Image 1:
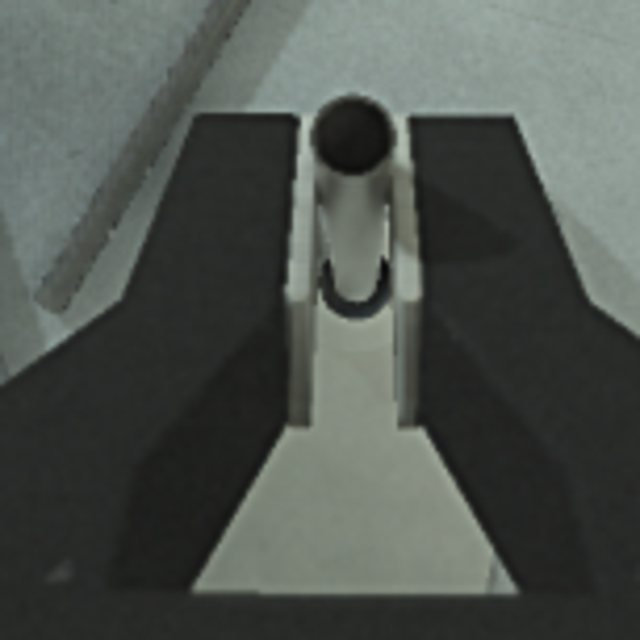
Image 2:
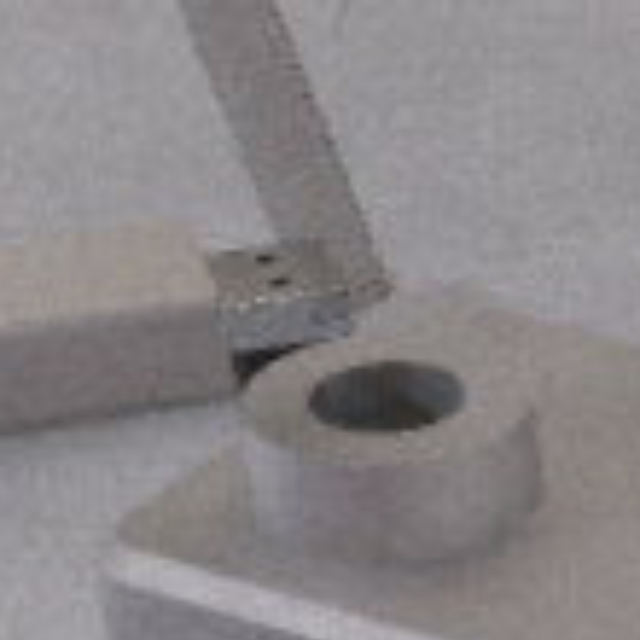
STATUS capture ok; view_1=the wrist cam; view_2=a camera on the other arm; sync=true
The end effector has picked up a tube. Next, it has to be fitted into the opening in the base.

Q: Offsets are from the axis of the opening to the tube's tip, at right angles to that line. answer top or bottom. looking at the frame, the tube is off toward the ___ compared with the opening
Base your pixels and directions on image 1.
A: top
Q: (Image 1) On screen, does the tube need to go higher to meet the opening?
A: No
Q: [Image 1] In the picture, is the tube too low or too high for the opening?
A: It's too high in the picture.
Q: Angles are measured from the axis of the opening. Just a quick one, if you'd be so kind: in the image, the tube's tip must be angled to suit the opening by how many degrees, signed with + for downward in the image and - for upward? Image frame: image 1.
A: -18°
